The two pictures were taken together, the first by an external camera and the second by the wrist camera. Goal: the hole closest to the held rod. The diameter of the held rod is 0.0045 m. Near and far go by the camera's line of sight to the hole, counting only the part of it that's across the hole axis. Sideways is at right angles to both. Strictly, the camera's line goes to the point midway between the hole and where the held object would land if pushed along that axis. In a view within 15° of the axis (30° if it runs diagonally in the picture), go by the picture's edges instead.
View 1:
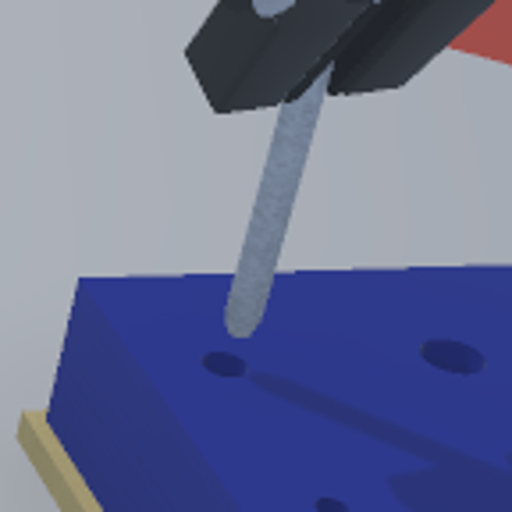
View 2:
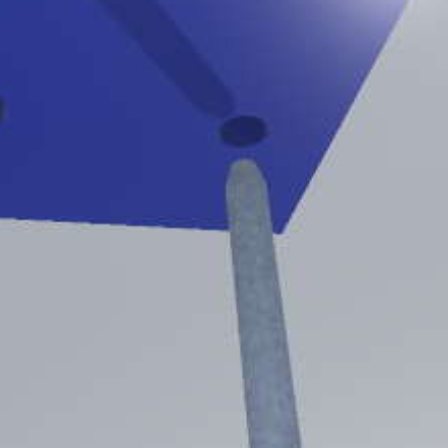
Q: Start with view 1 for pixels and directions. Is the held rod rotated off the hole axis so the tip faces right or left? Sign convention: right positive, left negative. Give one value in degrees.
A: 0
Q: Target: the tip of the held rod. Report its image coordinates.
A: [238, 332]
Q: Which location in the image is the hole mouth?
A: [224, 364]
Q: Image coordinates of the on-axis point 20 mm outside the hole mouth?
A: [261, 230]
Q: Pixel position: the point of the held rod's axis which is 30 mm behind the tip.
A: [295, 125]
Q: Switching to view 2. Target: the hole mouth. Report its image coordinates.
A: [243, 131]
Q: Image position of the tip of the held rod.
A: [243, 166]
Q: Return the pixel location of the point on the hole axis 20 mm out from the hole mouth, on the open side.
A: [262, 293]
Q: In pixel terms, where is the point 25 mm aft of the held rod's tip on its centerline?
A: [269, 397]
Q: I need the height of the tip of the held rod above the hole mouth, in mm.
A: 5 mm
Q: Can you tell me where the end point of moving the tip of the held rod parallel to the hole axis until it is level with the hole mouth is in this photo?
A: [239, 130]
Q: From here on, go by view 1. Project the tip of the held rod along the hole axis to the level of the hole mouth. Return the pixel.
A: [229, 365]
